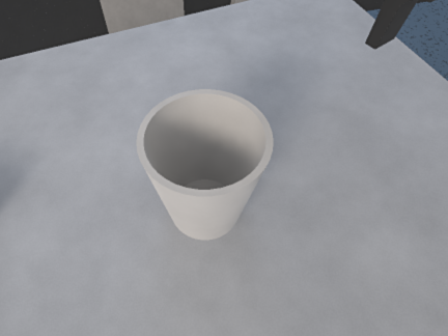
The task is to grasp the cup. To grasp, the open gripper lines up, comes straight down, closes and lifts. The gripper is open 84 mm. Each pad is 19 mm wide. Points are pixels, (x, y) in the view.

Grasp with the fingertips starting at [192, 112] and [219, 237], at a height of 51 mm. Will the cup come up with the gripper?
Yes
